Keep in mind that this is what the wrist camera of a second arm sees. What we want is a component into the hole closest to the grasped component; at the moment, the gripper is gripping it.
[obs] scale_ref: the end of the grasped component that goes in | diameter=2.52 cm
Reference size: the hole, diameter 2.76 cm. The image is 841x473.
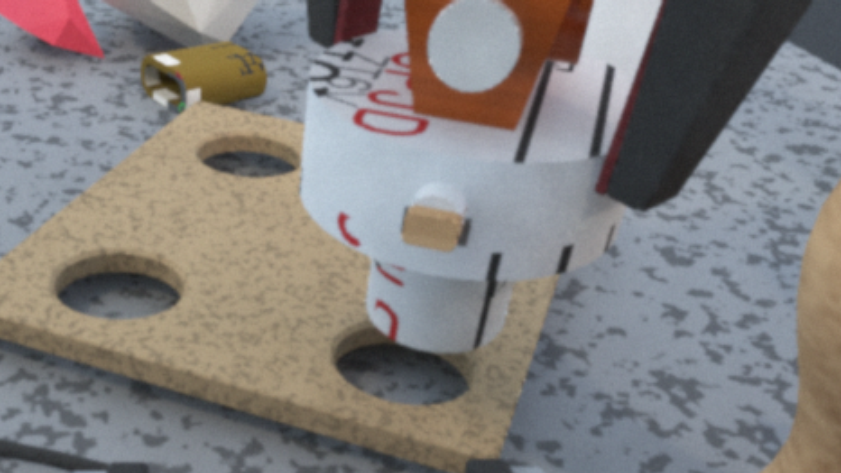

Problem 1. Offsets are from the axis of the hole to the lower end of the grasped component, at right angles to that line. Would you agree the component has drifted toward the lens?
Yes
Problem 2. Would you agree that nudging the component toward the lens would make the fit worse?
Yes
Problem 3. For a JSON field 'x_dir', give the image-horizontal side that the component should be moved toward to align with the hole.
left
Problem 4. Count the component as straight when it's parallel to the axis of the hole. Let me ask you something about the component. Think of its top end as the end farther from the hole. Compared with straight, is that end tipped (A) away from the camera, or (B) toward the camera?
B
